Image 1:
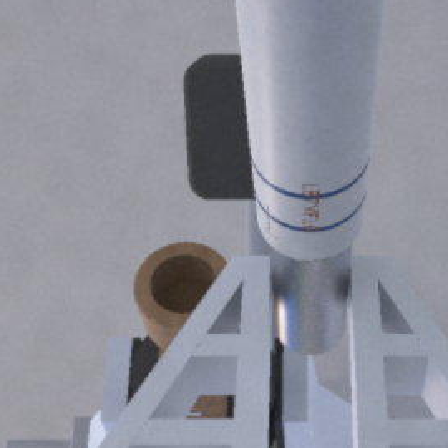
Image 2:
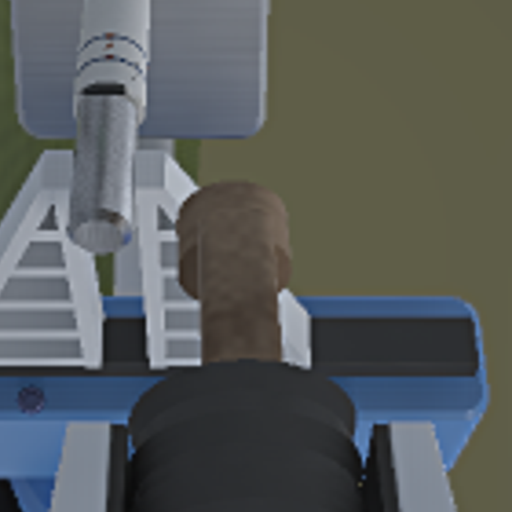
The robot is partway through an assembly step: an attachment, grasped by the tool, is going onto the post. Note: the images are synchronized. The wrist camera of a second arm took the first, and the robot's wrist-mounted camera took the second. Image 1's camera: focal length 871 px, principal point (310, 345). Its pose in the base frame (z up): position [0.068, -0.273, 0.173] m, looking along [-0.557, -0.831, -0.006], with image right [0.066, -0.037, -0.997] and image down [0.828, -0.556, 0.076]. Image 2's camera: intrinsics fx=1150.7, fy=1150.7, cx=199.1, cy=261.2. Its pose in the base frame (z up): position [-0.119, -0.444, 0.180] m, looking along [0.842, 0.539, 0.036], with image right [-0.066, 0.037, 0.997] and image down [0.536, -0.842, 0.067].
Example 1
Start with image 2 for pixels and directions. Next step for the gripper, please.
Move the attachment 16.5 mm left and 9.7 mm to the far side. Then push it straight on.
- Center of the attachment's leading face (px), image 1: (183, 283)
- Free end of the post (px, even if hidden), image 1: (310, 327)
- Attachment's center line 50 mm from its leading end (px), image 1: (214, 414)
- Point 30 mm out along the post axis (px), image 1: (310, 412)
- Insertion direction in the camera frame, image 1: [0.00, -0.42, -0.91]
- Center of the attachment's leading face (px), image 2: (231, 218)
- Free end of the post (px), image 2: (99, 237)
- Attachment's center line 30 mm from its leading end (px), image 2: (242, 427)
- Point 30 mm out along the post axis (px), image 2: (83, 433)
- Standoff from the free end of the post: 5.1 mm
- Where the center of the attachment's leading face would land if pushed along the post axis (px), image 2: (230, 188)
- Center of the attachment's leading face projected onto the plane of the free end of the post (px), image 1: (178, 264)
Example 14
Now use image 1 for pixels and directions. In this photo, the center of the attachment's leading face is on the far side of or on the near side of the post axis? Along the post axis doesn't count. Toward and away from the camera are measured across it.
Far side
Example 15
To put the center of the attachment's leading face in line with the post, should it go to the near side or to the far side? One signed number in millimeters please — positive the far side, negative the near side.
-11.6
